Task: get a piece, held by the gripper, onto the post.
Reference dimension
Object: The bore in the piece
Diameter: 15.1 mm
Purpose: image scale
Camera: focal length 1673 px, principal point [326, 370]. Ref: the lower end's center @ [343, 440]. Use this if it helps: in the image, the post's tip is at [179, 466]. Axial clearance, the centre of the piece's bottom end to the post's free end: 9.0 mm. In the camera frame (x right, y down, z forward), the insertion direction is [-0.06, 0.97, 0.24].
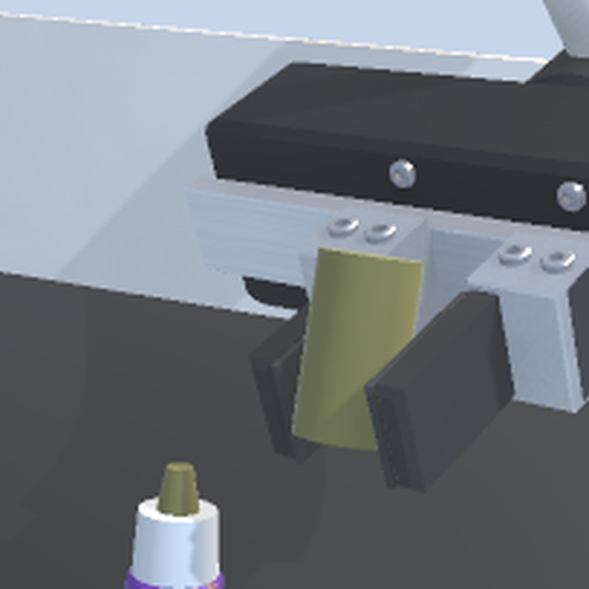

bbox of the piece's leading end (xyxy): [291, 429, 396, 451]
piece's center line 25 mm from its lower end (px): [367, 285]
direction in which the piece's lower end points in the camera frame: [-0.15, 0.98, 0.10]
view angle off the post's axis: 73°
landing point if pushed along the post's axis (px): [340, 493]
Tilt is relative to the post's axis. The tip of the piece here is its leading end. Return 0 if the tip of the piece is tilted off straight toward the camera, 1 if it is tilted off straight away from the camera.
0
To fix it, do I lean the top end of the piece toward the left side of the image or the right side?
Left side
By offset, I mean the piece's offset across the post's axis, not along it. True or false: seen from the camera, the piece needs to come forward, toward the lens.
False
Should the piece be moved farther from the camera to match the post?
Yes
